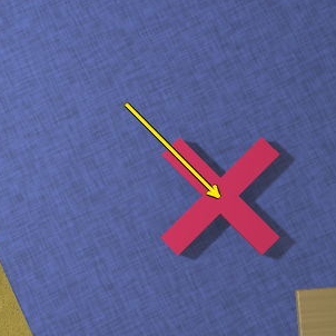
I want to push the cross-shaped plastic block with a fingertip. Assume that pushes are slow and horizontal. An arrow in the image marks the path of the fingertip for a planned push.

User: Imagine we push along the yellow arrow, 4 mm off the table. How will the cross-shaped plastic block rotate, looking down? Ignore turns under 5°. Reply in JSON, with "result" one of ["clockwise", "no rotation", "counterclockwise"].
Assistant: {"result": "no rotation"}
